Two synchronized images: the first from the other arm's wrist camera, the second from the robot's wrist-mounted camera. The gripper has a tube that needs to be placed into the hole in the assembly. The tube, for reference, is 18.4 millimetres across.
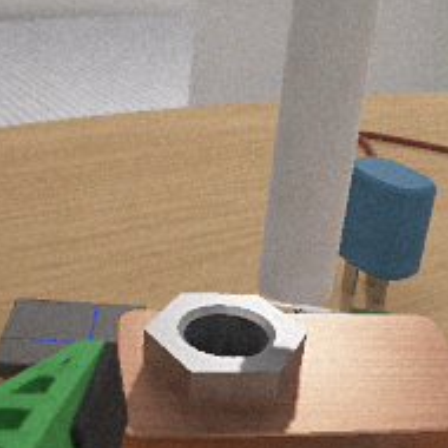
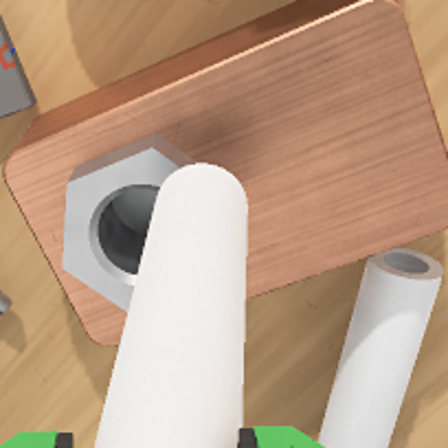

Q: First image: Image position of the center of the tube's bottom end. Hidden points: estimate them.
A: (294, 286)
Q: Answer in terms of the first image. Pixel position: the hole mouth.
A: (227, 329)
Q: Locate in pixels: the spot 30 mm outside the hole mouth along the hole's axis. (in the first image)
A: (239, 215)
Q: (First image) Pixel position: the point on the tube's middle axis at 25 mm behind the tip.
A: (308, 191)
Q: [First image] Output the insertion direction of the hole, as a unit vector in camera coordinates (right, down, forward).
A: [-0.12, 0.88, 0.46]
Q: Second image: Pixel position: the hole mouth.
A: (143, 236)
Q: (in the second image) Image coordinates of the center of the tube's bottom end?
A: (201, 208)
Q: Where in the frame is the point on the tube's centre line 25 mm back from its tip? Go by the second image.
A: (194, 259)
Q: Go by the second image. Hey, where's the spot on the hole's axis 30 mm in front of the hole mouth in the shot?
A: (127, 299)
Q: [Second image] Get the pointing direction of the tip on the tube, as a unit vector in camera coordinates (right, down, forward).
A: [0.11, -0.51, 0.86]
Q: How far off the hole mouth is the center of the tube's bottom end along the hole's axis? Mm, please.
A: 10 mm
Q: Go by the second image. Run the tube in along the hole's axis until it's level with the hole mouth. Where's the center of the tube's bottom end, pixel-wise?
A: (203, 190)
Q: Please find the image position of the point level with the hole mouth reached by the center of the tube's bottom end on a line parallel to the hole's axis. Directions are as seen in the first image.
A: (288, 320)
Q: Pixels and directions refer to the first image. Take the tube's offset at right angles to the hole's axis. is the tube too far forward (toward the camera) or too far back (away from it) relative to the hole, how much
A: too far back, 8 mm
